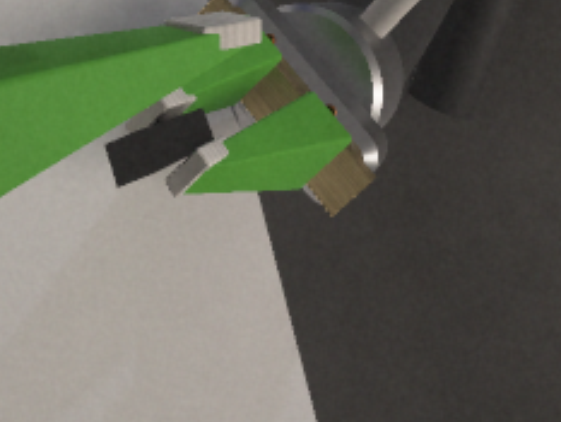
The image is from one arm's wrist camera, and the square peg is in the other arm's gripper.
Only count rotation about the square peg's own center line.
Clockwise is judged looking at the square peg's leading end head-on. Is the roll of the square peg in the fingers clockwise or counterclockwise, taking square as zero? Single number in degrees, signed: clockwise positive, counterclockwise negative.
20
